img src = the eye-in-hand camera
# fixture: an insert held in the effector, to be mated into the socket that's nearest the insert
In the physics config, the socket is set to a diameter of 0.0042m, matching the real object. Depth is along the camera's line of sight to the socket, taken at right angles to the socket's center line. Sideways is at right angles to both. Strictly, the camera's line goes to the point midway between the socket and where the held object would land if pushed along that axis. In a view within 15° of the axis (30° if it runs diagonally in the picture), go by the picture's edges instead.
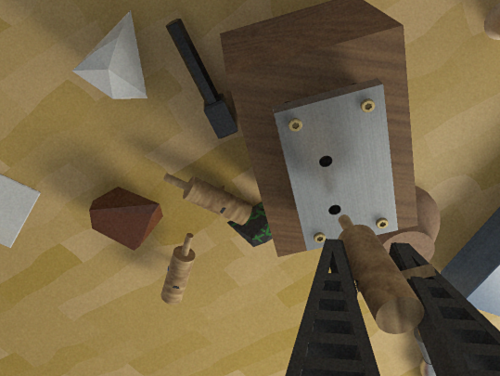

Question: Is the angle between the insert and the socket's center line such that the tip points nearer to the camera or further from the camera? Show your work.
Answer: Tip at (343, 219)
30 mm back along its center line: (377, 276)
If it were straight, that would be at (373, 285)
The difference has a component of 6.6 px nearer to the camera
At about 2.54 px/mm, that's 6.6 / 2.54 = 2.6 mm
Its rear end leans asin(2.6 / 30) = 5° that way, so its tip points further from the camera
Answer: further
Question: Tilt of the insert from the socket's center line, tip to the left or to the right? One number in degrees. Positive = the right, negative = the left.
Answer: -4
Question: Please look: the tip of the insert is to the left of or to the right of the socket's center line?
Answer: right
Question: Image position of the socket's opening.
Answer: (334, 209)
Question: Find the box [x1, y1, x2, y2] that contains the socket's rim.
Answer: [328, 205, 340, 214]
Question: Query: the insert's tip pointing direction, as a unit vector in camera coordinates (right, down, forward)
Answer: [-0.04, -0.41, 0.91]
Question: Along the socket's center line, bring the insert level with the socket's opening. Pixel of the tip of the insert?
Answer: (336, 203)
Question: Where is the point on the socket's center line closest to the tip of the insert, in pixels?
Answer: (341, 225)
